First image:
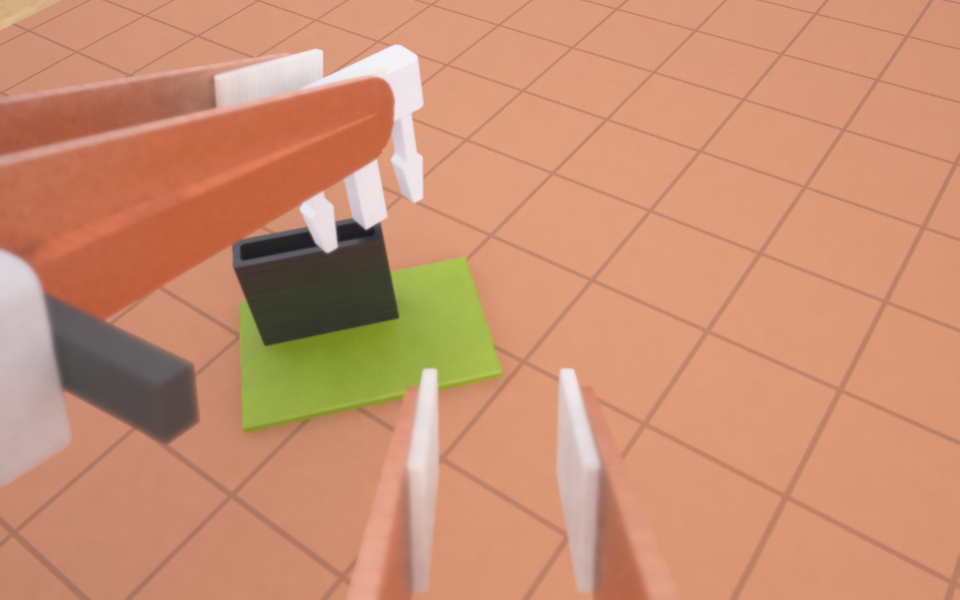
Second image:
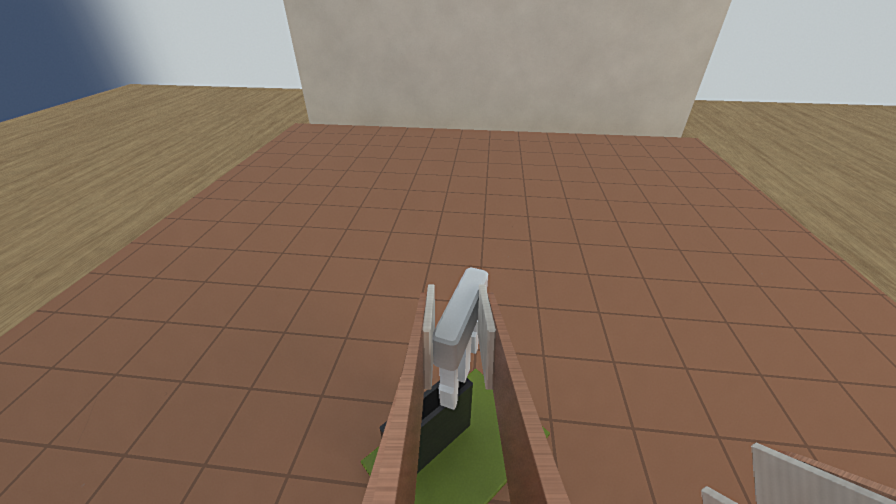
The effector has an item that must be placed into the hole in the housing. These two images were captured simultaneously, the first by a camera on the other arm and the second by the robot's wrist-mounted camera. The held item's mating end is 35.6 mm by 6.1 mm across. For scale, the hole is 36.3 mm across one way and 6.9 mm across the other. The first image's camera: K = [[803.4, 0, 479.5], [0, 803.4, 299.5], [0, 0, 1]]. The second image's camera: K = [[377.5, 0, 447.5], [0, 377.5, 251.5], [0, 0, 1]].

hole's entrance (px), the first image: (307, 239)
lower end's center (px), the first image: (370, 219)
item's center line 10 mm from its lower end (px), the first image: (364, 190)
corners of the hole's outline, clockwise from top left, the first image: (239, 244), (372, 218), (375, 235), (240, 261)
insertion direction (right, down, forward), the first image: [0.06, 0.68, 0.73]
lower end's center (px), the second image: (460, 374)
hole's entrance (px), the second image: (428, 404)
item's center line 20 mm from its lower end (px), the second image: (461, 343)
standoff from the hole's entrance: 0.0027 m
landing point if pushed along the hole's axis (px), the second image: (460, 378)
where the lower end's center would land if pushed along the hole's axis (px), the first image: (372, 226)
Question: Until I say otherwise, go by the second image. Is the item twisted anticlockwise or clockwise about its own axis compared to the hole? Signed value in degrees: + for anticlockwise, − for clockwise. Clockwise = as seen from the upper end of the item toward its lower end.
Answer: 28
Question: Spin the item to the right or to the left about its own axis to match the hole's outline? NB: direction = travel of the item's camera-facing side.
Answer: left
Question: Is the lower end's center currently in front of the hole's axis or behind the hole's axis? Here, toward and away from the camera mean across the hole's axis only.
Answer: behind
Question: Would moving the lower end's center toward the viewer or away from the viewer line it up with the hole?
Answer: toward
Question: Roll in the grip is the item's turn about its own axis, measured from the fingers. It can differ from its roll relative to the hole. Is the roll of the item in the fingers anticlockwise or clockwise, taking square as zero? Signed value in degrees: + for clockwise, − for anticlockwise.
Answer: 20
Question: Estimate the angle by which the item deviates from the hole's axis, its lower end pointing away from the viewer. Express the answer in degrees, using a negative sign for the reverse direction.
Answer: 0
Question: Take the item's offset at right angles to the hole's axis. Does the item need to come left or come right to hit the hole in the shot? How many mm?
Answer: Left, 13.1 mm
